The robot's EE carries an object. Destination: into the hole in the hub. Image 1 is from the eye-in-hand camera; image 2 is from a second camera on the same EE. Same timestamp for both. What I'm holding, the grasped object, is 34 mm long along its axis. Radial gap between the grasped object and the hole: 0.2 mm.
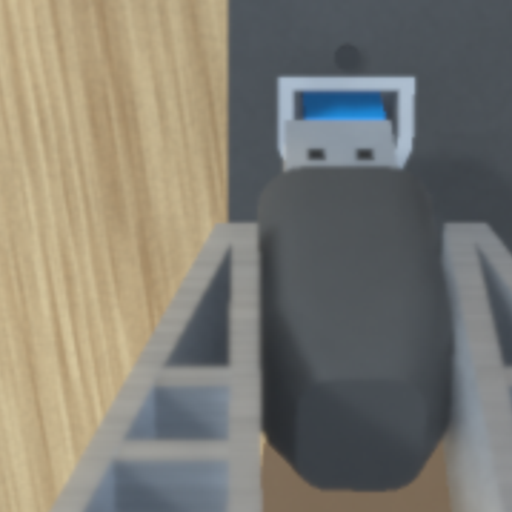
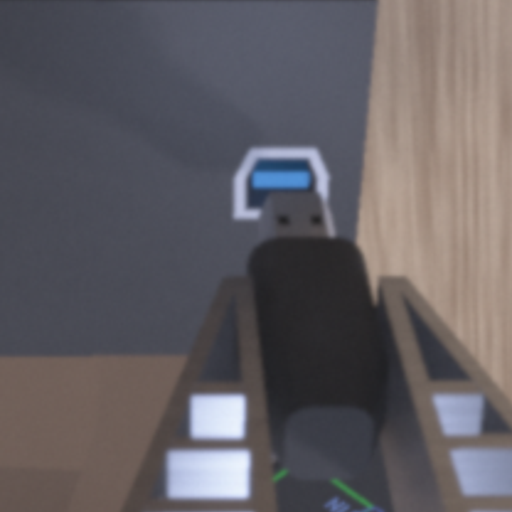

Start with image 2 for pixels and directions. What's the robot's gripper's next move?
Tilt the object's tail end 5° farther from the camera, pivoting on its tip. Move the object 0.9 mm left. Then slide it straight in.
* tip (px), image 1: (336,161)
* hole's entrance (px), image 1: (345,135)
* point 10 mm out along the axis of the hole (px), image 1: (352,186)
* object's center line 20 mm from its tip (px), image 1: (348,304)
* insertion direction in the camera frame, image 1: [0.00, -0.34, 0.94]
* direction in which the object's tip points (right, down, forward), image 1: [0.00, -0.43, 0.90]
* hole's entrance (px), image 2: (281,183)
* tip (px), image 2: (294,218)
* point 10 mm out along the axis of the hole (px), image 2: (288,241)
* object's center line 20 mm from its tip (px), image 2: (312,336)
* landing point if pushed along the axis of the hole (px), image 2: (290,185)
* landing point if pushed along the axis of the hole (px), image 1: (332,132)
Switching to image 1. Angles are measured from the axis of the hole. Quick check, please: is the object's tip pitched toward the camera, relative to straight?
Yes
